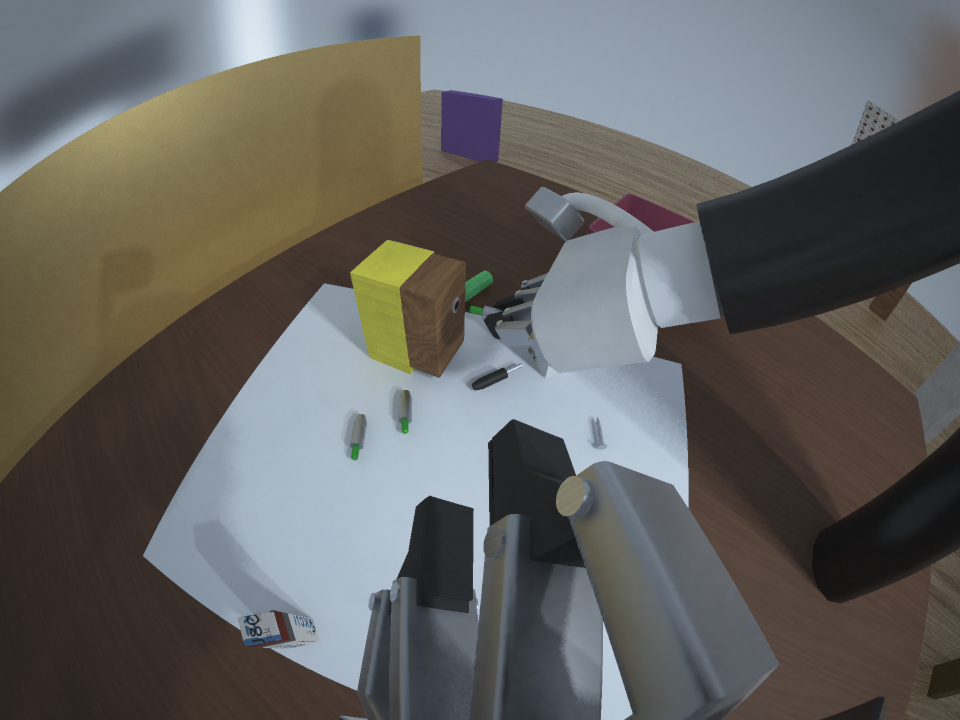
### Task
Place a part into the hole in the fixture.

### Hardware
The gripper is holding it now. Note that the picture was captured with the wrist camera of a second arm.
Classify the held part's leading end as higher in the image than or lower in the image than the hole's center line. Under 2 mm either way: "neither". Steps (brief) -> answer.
Leading end at [469, 308], hole at [456, 305]
Gap along the axis ≈ 11.1 mm
Pushed straight in, it lands at [456, 304]
Its miss has a component of 0.7 px up in the image
Scale that way ≈ 1.29 px/mm
Offset = 0.7 / 1.29 = 0.5 mm
=> neither
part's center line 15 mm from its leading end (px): [488, 313]
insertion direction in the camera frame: [-0.91, -0.33, 0.23]
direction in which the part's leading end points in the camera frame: [-0.96, -0.27, 0.12]
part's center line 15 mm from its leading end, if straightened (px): [487, 314]
